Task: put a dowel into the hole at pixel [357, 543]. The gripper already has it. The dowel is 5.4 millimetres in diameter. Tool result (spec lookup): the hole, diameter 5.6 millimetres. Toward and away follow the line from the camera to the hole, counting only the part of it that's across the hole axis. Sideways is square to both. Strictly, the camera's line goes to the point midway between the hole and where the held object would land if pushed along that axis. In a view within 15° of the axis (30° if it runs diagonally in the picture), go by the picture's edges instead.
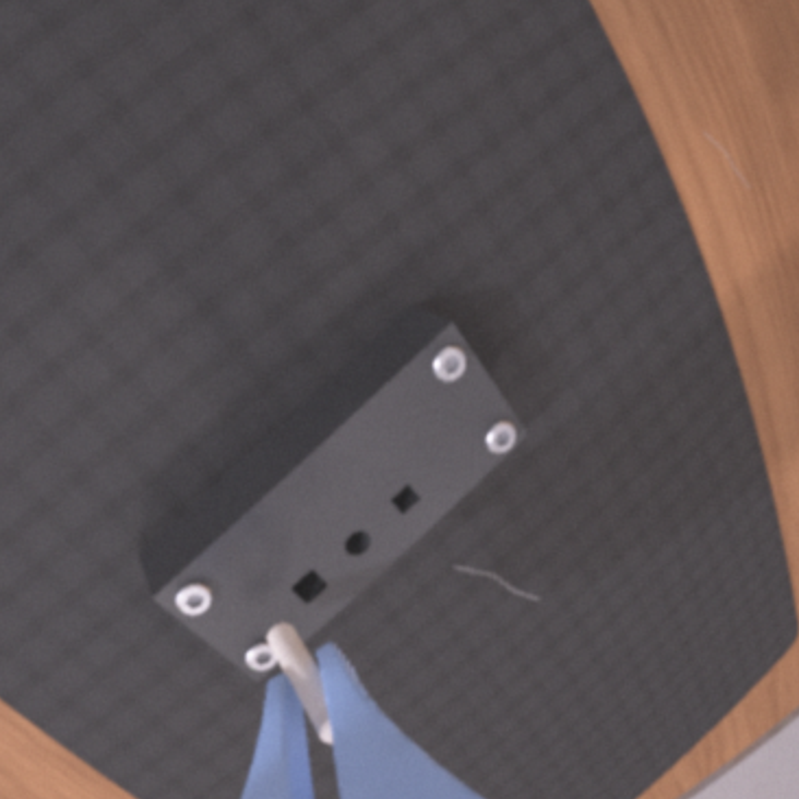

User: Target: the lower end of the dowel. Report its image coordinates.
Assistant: [281, 635]

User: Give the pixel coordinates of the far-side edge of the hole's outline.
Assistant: [363, 552]

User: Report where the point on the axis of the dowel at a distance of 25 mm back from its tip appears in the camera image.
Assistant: [325, 711]

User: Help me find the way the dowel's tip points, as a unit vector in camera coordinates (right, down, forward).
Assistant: [-0.25, -0.29, 0.92]

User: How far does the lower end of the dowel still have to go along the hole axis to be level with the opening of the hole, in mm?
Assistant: 9.0 mm

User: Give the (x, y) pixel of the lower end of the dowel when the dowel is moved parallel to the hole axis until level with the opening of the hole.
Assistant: [267, 610]

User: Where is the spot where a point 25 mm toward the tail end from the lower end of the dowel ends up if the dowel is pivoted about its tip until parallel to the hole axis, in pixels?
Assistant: [327, 716]

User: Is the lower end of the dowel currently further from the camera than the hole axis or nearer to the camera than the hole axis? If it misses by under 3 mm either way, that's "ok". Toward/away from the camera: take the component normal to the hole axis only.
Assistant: ok

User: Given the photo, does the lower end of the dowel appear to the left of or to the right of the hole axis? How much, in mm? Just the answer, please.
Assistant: Left, 22.5 mm

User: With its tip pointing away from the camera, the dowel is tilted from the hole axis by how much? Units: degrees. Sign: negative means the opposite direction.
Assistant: 3.0
